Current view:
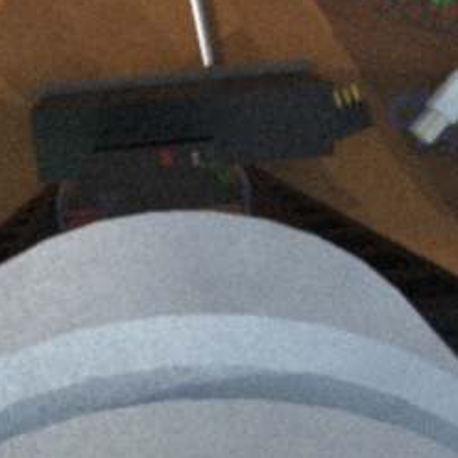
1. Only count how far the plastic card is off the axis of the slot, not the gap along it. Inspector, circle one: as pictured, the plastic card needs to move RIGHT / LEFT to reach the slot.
Right
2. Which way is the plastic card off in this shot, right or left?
It's off to the left.
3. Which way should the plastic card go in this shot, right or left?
It should go right.
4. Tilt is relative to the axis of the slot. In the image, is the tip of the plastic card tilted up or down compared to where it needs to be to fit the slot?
down
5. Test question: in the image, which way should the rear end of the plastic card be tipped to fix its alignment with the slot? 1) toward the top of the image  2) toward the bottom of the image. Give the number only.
2
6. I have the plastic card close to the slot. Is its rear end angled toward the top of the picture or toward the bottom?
Top
